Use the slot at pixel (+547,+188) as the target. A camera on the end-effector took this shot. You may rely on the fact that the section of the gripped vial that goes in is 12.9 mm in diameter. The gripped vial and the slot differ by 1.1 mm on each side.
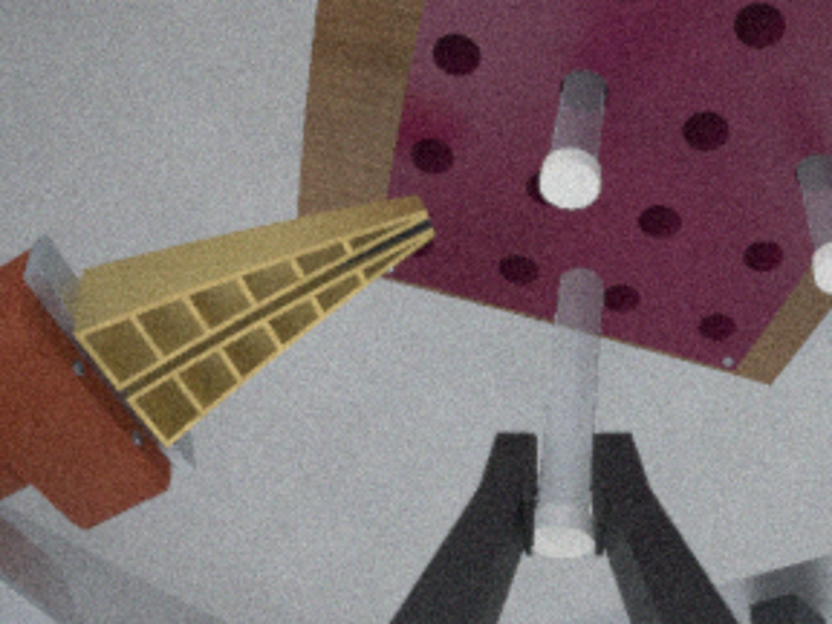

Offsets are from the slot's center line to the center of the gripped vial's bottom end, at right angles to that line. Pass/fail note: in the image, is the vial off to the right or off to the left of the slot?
Off to the right

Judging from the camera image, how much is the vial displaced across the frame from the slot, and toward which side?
15 mm toward the right

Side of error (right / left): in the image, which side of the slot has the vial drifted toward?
Right

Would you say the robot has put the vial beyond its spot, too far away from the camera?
Yes

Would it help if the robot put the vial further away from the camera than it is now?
No

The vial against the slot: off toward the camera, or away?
away
